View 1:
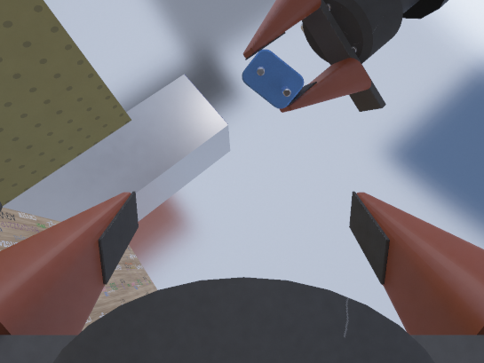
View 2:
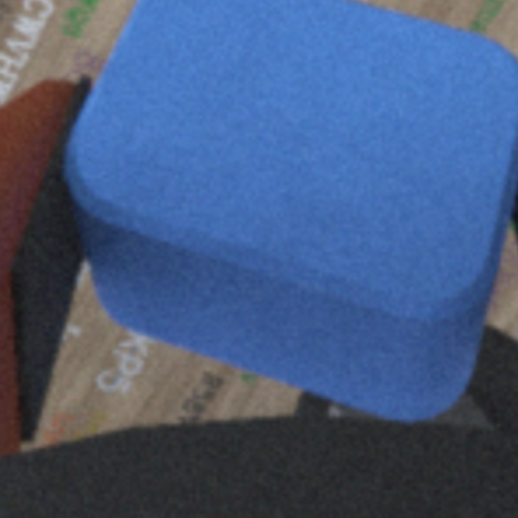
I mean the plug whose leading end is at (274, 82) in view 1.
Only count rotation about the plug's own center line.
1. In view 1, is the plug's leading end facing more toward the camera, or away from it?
Toward
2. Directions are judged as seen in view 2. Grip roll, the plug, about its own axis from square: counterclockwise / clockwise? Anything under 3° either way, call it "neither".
Clockwise
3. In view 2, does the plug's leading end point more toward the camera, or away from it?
Away
